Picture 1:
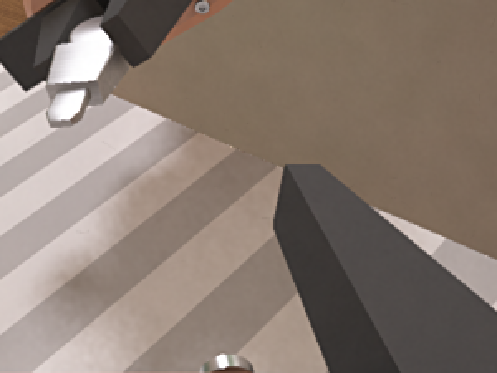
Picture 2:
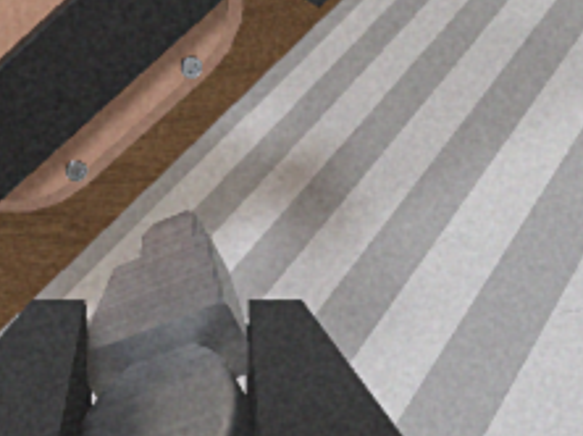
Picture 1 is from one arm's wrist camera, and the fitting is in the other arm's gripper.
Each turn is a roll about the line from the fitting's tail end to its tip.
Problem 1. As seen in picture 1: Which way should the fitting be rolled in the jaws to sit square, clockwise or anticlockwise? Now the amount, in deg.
anticlockwise, 24.6 degrees
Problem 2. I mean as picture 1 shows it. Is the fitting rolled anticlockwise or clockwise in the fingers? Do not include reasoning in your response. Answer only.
clockwise
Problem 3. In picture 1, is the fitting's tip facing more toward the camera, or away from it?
toward
